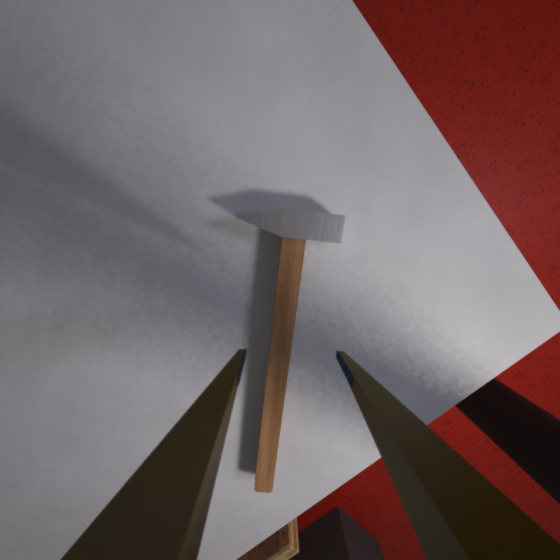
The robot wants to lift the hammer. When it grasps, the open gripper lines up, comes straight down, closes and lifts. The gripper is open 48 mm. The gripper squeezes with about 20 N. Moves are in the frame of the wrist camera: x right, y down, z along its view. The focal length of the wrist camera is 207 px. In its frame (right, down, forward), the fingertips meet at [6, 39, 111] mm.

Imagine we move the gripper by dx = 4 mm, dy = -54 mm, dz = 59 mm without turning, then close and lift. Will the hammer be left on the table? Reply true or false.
false
